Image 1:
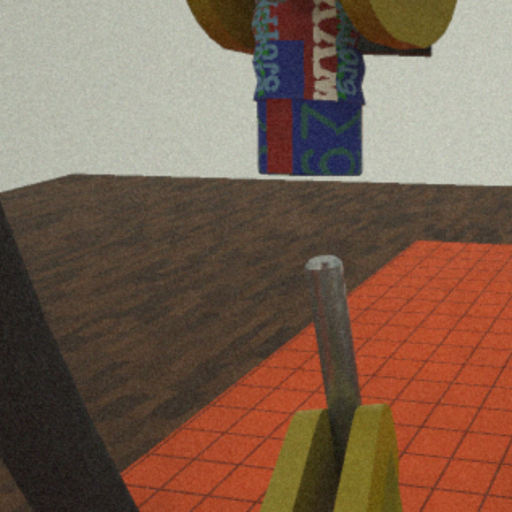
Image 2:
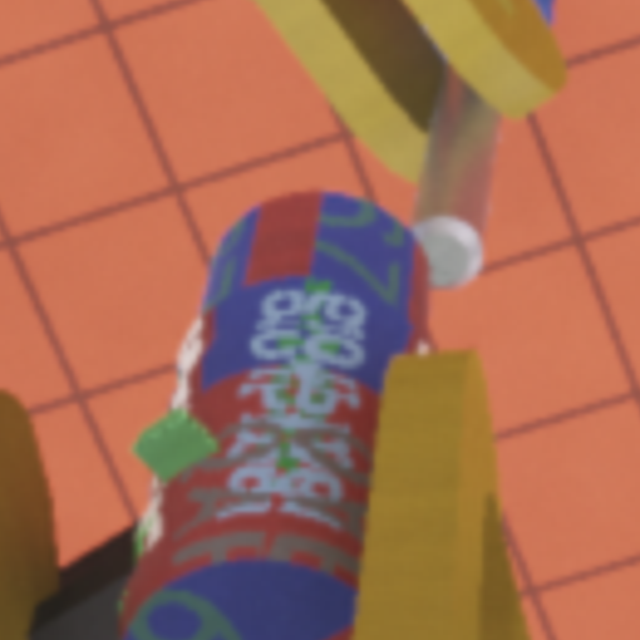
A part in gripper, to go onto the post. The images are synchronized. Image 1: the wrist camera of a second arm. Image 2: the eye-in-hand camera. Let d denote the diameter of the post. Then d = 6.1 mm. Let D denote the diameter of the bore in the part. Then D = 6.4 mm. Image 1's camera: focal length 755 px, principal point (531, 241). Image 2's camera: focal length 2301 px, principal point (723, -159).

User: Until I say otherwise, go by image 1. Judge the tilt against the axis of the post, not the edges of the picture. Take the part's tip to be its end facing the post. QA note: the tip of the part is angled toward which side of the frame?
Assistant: Left
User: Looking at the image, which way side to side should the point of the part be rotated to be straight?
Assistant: Right
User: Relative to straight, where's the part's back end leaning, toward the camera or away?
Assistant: It's leaning away from the camera.
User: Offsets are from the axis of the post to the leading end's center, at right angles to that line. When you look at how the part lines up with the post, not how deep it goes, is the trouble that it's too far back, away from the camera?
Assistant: No
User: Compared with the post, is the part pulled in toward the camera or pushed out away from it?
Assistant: Pulled in
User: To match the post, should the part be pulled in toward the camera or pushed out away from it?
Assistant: Pushed out
